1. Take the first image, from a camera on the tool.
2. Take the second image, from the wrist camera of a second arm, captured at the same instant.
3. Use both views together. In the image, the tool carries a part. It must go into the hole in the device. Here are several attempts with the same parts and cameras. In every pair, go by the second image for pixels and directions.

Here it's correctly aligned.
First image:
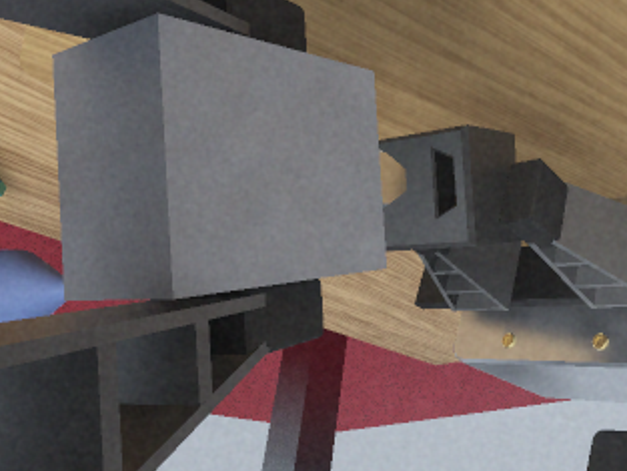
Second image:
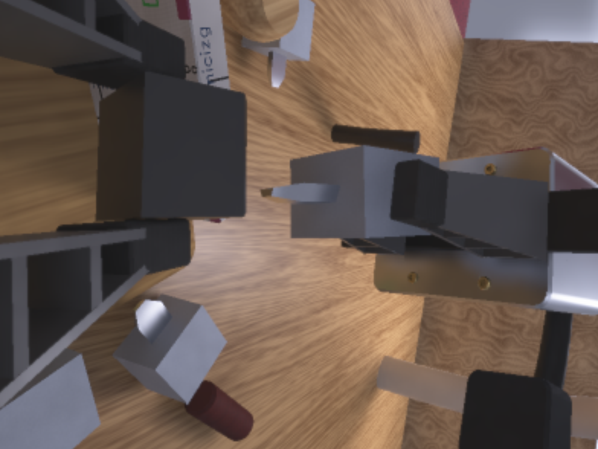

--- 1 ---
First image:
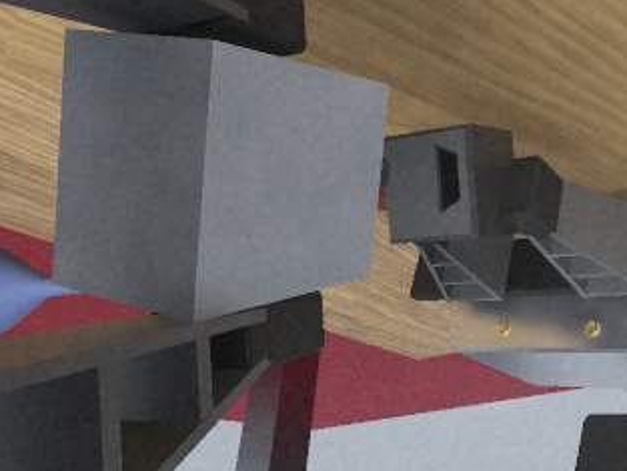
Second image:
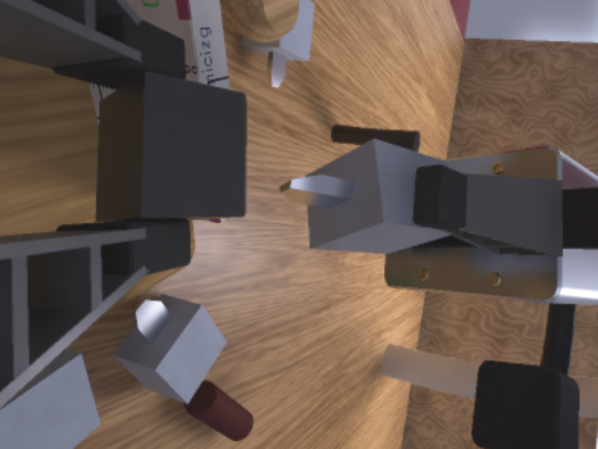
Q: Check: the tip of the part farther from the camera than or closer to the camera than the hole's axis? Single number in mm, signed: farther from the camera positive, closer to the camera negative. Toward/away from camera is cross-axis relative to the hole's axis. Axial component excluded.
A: +1
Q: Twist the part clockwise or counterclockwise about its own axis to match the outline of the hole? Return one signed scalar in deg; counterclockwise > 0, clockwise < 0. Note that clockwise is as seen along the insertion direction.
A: +13
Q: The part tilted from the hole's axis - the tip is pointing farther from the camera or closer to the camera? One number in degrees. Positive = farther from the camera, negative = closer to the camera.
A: +3

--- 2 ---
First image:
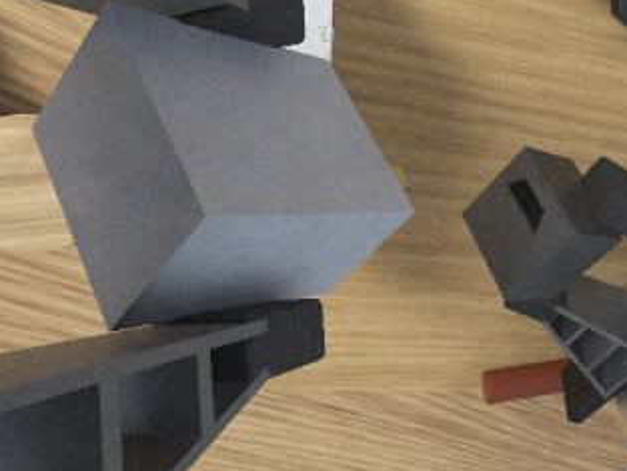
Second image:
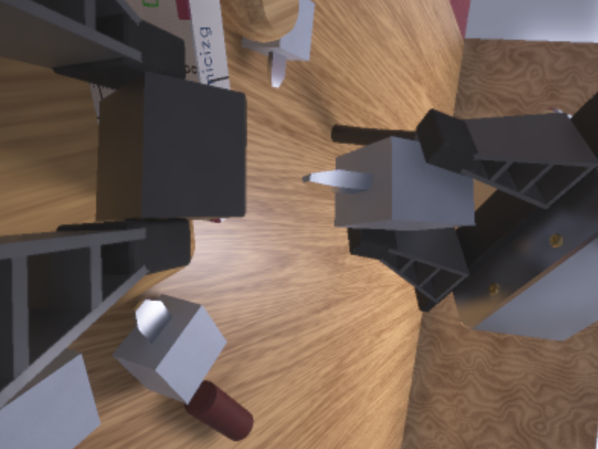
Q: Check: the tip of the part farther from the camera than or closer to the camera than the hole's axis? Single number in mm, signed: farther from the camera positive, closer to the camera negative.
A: +6
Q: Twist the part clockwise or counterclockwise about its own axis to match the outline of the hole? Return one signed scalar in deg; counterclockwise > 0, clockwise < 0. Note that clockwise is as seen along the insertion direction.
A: +3
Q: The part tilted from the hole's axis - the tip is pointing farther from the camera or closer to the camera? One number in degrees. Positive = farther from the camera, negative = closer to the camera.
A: +12
